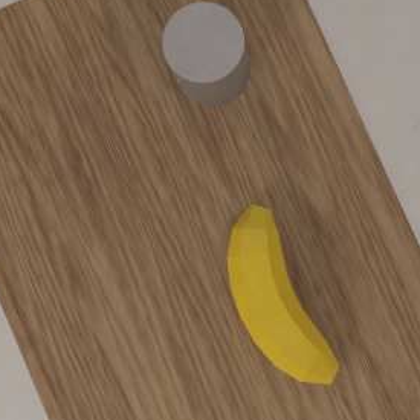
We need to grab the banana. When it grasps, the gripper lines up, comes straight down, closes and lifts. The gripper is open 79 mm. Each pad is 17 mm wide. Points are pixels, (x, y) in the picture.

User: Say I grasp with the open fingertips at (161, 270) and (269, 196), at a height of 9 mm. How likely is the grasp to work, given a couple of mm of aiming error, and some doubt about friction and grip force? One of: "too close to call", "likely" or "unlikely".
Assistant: too close to call
